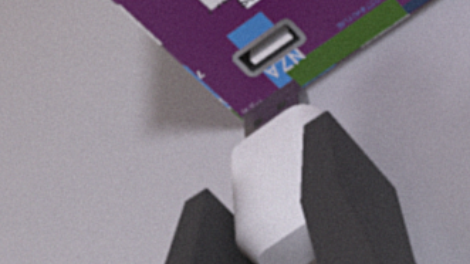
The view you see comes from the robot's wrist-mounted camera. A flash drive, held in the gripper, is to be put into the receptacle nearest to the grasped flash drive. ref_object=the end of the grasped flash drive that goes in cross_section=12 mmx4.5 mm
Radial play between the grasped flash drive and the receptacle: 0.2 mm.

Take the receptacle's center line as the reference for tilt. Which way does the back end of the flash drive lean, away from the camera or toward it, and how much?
Toward the camera, 3 degrees.
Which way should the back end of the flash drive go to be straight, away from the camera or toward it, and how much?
Away from the camera, 3 degrees.
